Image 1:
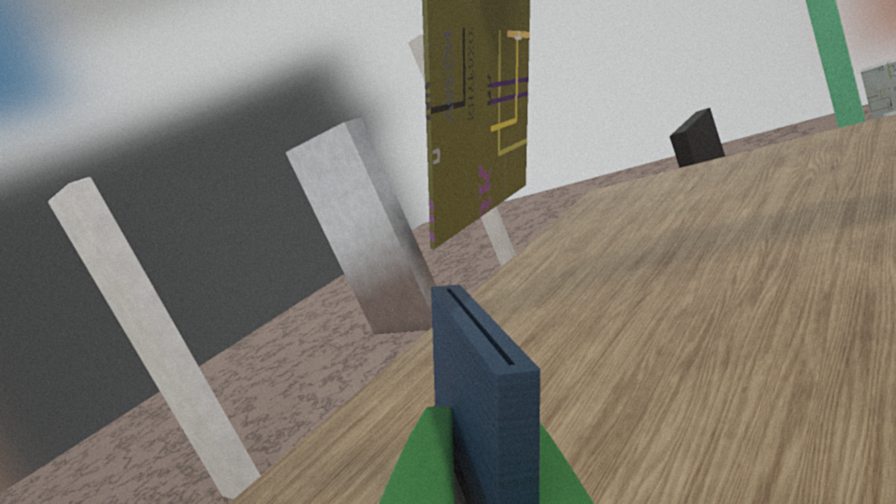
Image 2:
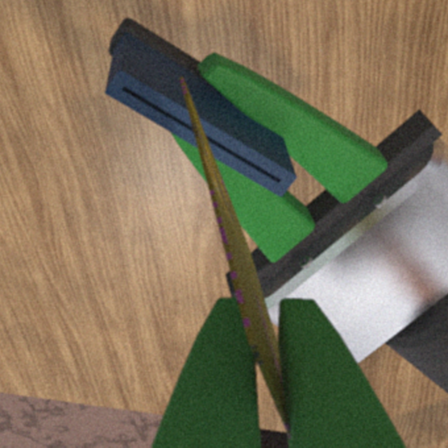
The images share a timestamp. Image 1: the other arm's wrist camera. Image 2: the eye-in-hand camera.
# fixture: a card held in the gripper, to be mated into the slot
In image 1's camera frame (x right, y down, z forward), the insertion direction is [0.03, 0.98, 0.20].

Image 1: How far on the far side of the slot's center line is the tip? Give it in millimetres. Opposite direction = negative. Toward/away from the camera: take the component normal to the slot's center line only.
1.1

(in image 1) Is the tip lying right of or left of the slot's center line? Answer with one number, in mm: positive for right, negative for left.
3.3

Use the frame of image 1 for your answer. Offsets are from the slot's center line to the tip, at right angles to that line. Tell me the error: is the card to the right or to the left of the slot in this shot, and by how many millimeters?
To the right, 3.3 millimeters

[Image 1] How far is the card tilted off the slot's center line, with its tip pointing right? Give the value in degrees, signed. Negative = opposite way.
-1

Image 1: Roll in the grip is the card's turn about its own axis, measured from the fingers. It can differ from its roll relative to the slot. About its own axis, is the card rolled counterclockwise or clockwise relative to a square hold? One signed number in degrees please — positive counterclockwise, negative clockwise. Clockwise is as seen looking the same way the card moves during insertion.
18

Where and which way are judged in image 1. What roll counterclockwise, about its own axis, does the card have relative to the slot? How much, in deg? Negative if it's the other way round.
-37

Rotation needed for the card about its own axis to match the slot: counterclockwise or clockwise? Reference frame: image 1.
Counterclockwise

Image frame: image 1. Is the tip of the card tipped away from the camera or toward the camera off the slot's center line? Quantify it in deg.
Away, 8°

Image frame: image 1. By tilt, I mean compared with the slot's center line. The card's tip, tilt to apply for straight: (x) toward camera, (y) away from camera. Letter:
x

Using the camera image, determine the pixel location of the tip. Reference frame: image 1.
(487, 212)

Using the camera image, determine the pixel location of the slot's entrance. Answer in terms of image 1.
(473, 319)

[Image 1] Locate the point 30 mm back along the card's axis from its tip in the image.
(487, 67)

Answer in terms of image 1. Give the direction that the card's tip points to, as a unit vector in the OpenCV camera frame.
[0.02, 0.94, 0.33]

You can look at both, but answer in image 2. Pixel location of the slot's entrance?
(203, 136)

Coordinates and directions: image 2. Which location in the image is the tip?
(215, 165)

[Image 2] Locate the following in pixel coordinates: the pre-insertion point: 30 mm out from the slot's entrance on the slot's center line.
(209, 186)

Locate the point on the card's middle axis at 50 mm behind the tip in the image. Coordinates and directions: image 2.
(254, 299)

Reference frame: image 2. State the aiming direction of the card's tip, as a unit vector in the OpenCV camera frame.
[-0.14, -0.48, 0.87]

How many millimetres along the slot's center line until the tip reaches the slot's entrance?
24.0 mm

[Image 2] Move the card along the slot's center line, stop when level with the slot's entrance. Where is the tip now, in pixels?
(210, 126)

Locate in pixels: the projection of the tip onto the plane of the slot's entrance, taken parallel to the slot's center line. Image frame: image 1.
(488, 317)

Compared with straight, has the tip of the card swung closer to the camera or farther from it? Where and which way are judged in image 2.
closer

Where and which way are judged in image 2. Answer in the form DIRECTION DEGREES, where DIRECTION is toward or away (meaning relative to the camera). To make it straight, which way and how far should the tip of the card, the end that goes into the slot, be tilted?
away 6

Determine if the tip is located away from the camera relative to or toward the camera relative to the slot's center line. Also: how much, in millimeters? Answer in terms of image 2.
Toward, 2.7 mm

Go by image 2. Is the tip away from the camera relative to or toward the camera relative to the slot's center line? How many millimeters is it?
Toward, 2.7 mm
